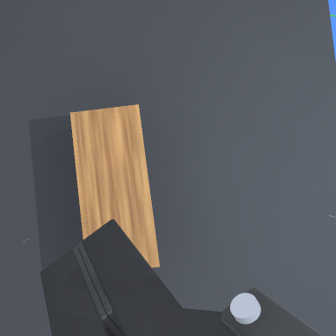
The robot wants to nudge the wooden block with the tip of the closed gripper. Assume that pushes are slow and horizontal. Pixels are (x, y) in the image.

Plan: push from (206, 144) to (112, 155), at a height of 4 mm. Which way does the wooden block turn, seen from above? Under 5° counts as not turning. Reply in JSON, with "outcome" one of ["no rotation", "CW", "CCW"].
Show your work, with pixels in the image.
In the image, it goes mostly left.
The center of mass is at (114, 188).
The push's line passes above the center of mass.
Pushing left, above the center of mass, turns it counterclockwise.
Answer: {"outcome": "CCW"}
